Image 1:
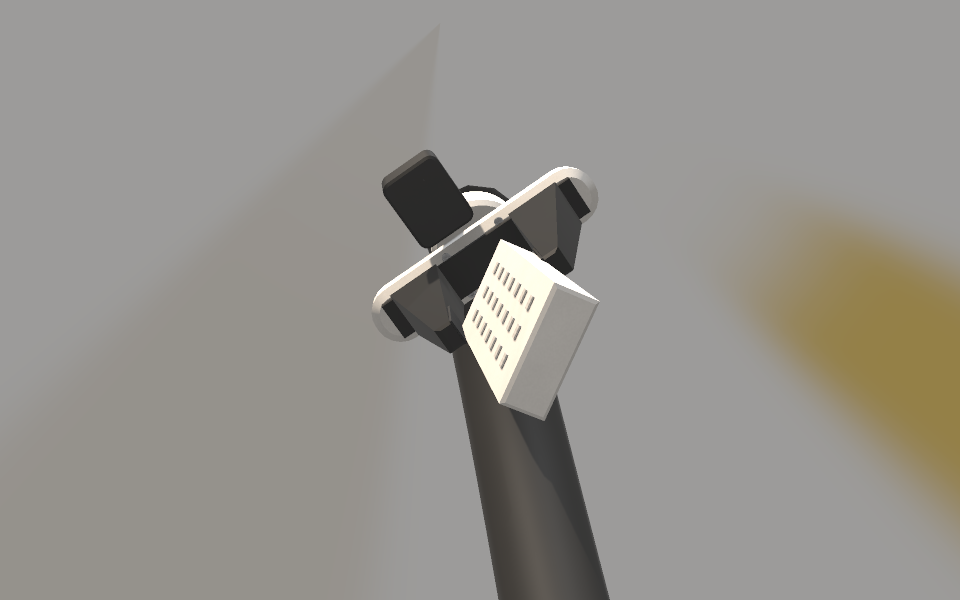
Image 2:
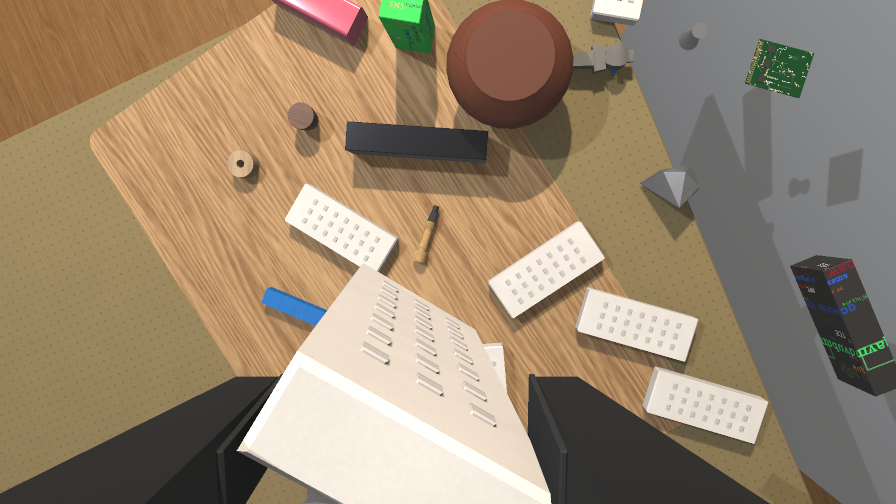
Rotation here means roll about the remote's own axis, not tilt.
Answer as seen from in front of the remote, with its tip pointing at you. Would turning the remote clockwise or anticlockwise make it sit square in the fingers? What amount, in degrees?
clockwise, 32 degrees
